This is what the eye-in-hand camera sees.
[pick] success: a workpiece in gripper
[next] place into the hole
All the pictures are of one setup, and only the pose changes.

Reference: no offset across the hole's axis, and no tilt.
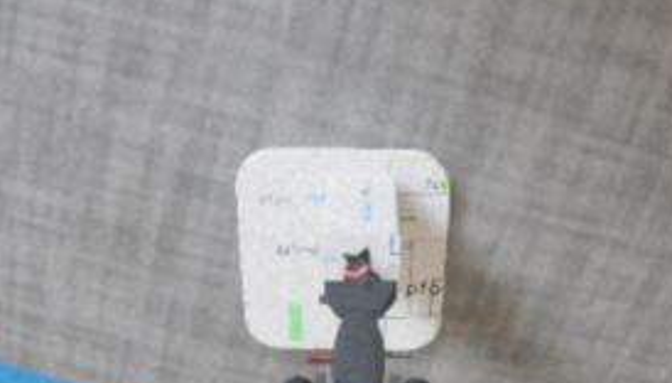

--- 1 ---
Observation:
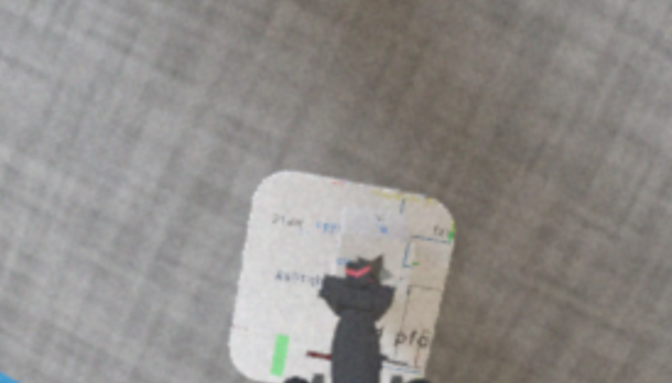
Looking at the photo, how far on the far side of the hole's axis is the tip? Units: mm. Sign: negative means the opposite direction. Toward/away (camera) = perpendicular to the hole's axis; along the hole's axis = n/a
-3.2
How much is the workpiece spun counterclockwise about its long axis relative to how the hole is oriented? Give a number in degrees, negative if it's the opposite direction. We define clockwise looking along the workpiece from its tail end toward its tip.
-1
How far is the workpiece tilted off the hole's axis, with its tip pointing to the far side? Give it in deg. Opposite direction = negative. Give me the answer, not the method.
-15
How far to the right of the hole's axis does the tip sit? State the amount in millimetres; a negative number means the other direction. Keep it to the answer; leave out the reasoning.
-3.2
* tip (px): [359, 266]

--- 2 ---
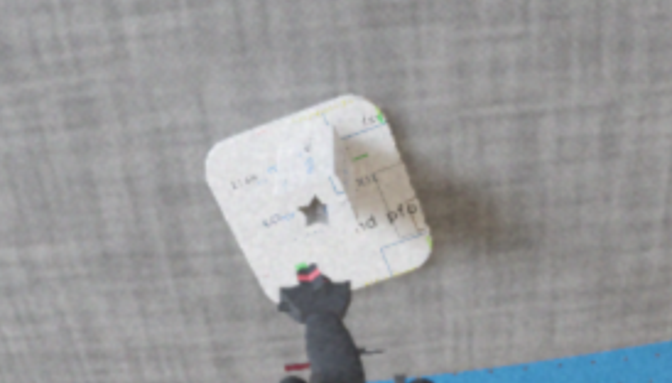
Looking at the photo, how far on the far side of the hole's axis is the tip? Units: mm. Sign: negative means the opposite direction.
-0.1
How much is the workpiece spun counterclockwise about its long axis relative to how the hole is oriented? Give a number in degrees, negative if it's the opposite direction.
-21
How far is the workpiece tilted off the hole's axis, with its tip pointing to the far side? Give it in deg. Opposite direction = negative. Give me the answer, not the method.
+4
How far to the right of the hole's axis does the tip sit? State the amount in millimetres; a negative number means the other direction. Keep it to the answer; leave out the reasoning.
-1.8
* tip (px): [308, 270]

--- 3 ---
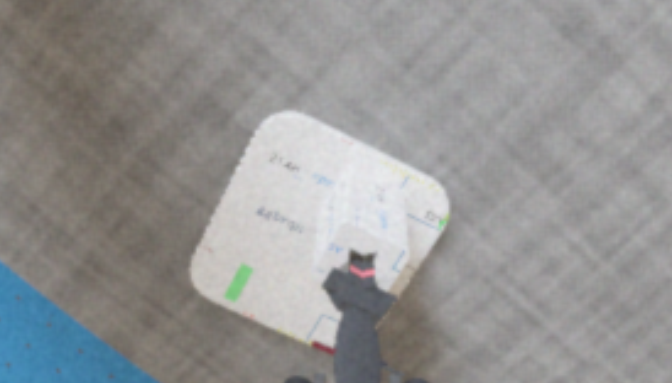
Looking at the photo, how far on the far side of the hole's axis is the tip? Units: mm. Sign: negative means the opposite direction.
0.0
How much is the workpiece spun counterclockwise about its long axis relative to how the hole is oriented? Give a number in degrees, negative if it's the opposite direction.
0
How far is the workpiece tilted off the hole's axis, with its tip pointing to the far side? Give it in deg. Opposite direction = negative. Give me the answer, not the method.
0
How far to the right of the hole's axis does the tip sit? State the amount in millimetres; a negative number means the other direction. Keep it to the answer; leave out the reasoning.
+0.1
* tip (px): [360, 266]

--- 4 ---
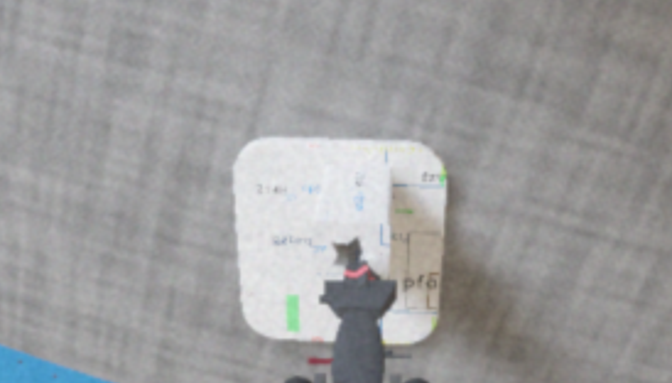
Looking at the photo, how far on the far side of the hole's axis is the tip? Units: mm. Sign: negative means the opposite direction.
+2.3
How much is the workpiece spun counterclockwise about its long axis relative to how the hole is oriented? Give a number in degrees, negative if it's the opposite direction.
0
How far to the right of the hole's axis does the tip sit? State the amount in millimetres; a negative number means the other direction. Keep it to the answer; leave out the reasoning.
+2.7
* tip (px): [360, 266]

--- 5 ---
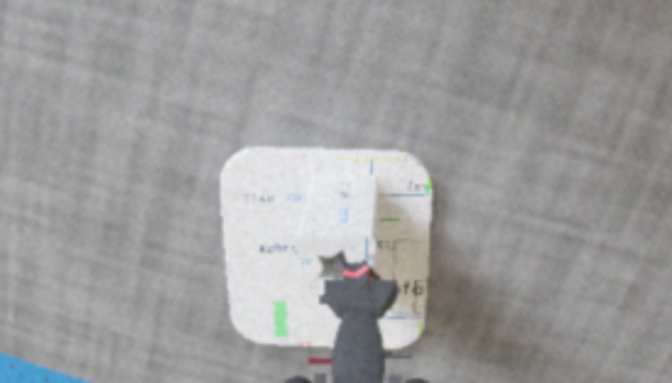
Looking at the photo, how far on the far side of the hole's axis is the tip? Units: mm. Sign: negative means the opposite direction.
-1.4
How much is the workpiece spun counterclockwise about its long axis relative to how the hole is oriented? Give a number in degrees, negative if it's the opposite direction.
0
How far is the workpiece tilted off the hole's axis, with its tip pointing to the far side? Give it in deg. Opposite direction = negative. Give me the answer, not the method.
+1
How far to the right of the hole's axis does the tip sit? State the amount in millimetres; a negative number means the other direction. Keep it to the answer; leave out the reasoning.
+5.9
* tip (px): [360, 266]
